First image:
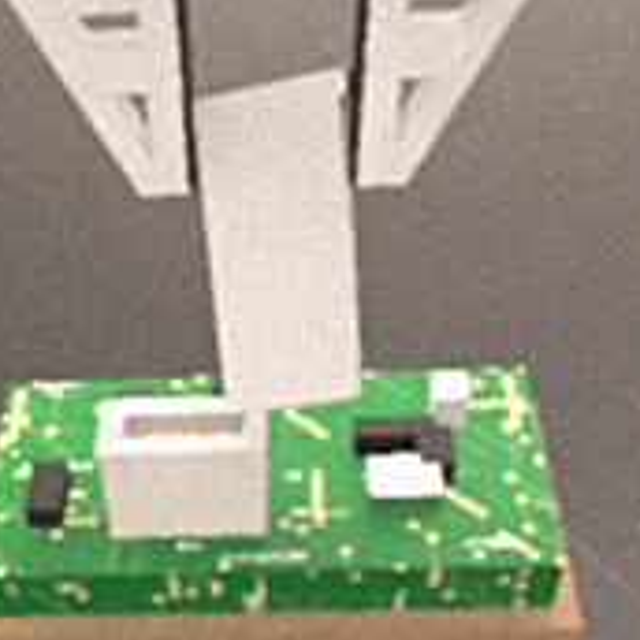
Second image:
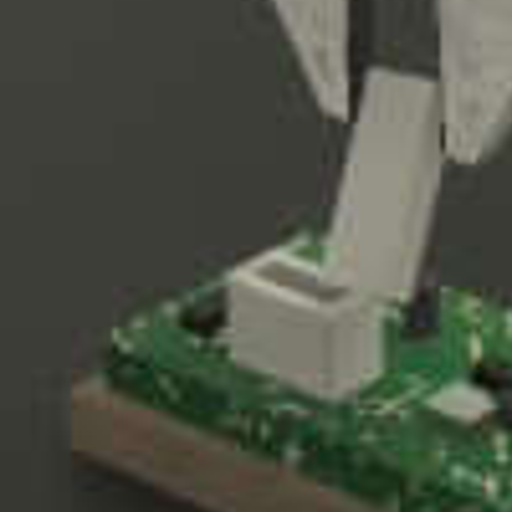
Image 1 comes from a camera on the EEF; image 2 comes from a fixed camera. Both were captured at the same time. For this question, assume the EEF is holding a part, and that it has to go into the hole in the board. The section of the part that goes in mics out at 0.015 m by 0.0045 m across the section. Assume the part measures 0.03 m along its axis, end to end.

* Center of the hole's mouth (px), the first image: (182, 424)
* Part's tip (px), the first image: (294, 404)
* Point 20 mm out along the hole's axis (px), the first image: (166, 254)
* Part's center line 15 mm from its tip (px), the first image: (282, 255)
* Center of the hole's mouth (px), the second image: (302, 282)
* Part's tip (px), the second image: (363, 293)
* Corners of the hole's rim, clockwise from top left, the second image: (250, 273), (275, 260), (354, 292), (329, 305)
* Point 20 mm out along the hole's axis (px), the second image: (296, 150)
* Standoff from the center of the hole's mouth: 3.5 mm
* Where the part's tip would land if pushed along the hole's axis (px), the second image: (364, 316)
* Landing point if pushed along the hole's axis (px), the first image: (293, 430)
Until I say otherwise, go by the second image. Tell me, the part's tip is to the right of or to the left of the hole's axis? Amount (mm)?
8.2 mm right
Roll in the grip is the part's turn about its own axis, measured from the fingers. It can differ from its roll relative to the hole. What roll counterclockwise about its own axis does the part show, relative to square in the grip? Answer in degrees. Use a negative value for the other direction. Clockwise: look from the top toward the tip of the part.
-13
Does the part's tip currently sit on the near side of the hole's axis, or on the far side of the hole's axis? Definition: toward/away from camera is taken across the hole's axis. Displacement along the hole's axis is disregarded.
Near side
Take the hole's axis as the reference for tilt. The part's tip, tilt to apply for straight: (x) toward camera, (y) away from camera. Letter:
y
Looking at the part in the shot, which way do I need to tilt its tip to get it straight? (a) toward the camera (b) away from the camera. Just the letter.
b
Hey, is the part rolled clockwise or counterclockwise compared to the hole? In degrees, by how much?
11° clockwise
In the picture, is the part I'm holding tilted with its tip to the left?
Yes
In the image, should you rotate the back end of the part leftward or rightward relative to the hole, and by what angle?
Leftward, 16°
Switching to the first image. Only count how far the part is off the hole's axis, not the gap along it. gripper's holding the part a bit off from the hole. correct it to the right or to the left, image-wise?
to the left
